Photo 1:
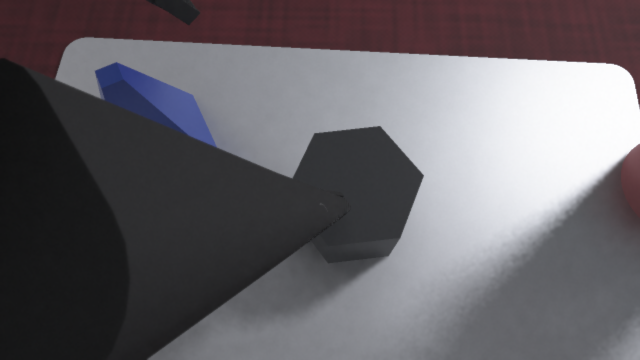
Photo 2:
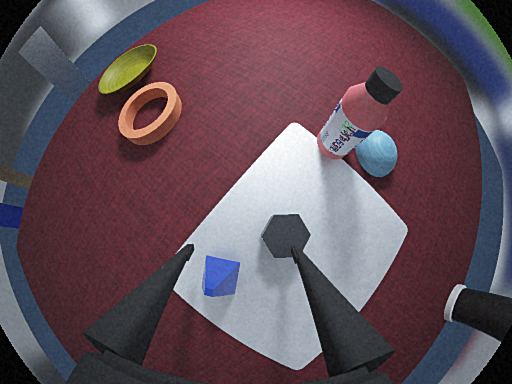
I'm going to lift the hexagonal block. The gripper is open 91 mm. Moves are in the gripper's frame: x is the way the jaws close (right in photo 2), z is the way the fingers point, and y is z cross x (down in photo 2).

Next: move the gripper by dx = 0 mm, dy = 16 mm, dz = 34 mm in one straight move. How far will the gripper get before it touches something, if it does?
About 9 mm

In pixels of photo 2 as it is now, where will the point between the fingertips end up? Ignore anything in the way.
(243, 244)

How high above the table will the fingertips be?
3 mm

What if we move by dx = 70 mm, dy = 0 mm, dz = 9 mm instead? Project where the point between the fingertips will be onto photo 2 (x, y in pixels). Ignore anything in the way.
(312, 242)

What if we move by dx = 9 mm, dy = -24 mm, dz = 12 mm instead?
(252, 220)
